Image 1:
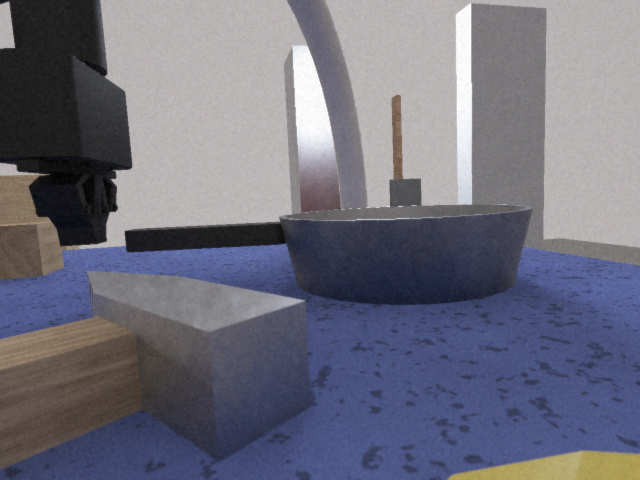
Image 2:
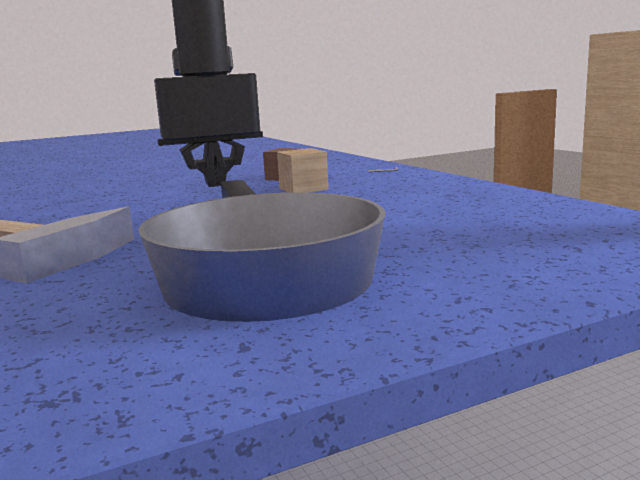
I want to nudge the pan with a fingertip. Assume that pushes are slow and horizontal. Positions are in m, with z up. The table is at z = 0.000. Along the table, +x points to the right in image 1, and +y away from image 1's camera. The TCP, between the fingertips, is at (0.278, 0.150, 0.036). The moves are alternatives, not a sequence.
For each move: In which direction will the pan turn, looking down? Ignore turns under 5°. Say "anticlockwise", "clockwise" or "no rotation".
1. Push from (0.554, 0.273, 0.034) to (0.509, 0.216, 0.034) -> no rotation
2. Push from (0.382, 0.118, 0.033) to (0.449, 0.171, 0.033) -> clockwise
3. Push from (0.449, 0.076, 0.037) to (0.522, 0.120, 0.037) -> anticlockwise
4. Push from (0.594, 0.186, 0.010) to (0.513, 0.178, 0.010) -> no rotation
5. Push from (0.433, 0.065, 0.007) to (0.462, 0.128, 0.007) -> no rotation
